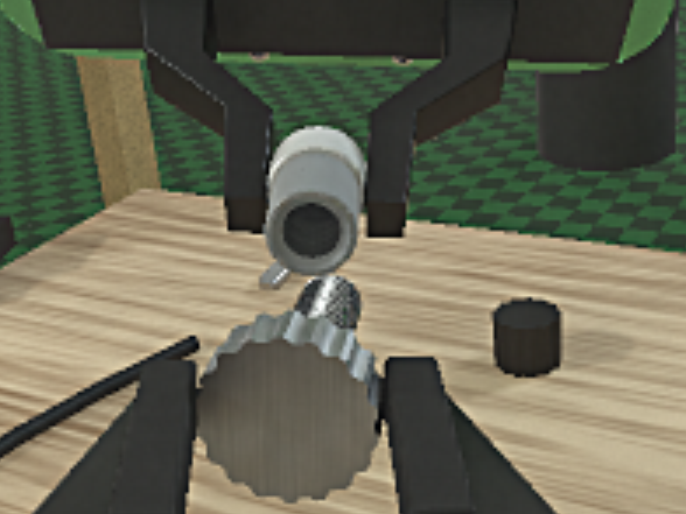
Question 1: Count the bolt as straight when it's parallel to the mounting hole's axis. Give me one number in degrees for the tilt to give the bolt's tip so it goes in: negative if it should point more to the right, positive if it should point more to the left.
+7°

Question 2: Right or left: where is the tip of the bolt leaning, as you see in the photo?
right

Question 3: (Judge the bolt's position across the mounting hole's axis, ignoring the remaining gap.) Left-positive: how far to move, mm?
4.4 mm
